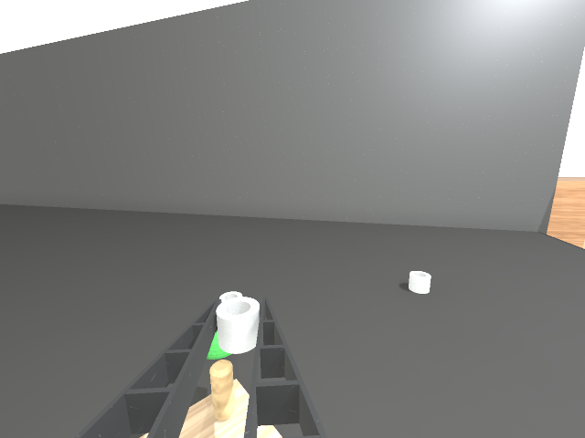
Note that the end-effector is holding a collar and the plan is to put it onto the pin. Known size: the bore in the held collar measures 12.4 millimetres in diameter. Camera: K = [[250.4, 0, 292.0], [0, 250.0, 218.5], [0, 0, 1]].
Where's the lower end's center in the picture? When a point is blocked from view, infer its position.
[240, 339]
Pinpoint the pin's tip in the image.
[220, 364]
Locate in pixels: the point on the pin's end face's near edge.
[221, 370]
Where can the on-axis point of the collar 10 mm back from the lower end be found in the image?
[239, 322]
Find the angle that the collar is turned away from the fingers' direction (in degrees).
90
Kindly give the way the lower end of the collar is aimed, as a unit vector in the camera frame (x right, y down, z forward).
[0.01, 0.98, 0.20]
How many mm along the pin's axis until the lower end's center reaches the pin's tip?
13.8 mm
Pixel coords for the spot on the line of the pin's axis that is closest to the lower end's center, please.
[219, 341]
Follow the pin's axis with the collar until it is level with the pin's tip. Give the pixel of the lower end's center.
[241, 362]
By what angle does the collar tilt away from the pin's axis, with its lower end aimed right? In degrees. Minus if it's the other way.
0
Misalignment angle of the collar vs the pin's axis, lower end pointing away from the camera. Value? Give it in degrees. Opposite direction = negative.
0
